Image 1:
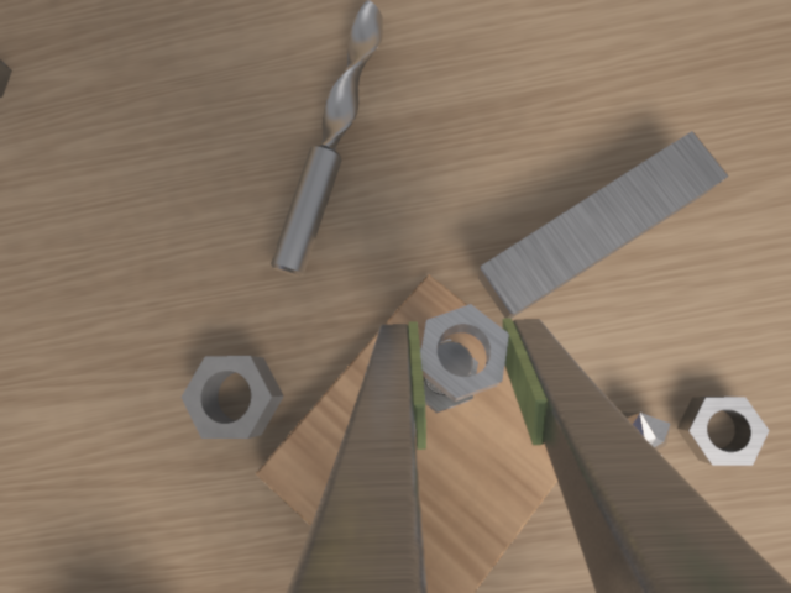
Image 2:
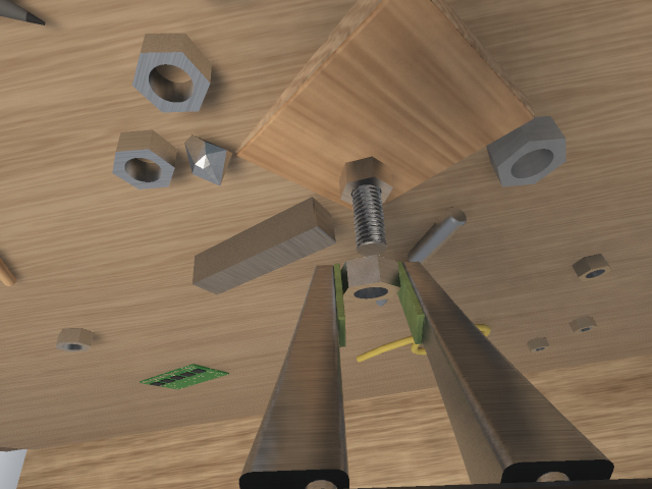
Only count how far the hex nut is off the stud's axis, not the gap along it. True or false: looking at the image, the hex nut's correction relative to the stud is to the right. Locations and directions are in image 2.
True
